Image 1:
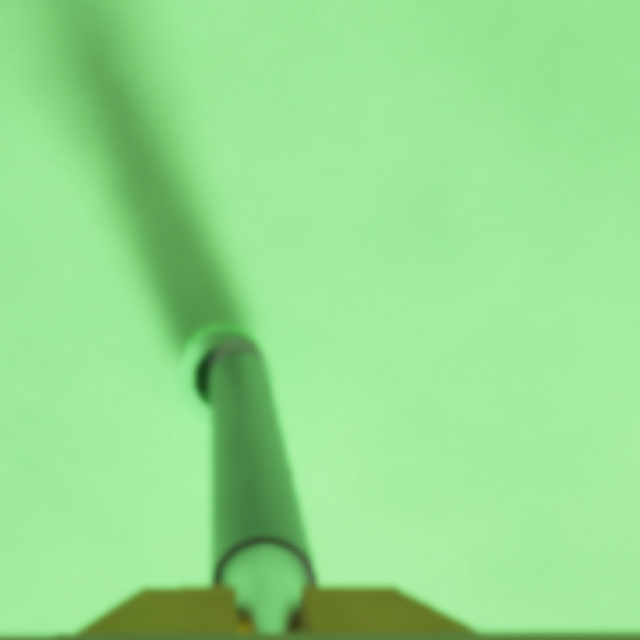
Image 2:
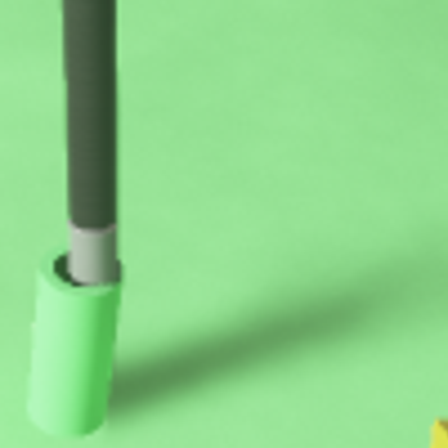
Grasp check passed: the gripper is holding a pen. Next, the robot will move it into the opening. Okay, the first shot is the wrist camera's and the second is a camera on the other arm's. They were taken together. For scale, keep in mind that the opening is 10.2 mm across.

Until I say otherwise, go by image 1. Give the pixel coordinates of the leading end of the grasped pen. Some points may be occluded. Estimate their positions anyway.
(238, 366)
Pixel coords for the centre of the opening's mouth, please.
(225, 379)
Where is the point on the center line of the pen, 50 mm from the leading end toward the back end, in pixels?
(246, 432)
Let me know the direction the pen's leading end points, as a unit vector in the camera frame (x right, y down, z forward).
[0.03, -0.25, 0.97]
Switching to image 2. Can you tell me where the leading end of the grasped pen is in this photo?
(94, 273)
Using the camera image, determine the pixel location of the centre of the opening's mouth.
(81, 268)
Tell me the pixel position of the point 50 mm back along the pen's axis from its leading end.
(89, 34)
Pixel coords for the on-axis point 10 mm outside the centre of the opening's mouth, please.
(86, 224)
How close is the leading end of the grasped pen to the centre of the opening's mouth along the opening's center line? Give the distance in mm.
0 mm
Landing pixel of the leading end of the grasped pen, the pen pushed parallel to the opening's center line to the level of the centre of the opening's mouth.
(94, 275)
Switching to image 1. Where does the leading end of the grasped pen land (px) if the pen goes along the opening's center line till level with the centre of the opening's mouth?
(238, 366)
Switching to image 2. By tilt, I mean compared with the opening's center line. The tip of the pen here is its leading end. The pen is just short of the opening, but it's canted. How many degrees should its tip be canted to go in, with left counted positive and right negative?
+6°
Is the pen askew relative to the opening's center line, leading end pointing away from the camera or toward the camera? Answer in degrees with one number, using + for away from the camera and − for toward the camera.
1
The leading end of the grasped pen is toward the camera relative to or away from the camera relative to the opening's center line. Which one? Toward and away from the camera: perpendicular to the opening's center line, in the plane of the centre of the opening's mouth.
Toward
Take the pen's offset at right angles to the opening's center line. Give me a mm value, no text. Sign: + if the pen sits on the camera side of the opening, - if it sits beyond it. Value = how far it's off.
2
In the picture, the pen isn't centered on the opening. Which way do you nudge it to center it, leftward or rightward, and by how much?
Leftward, 2 mm
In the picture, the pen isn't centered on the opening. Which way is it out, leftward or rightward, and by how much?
Rightward, 2 mm
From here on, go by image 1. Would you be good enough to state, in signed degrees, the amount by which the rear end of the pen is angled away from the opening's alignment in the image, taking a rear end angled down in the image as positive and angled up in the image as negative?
+6°
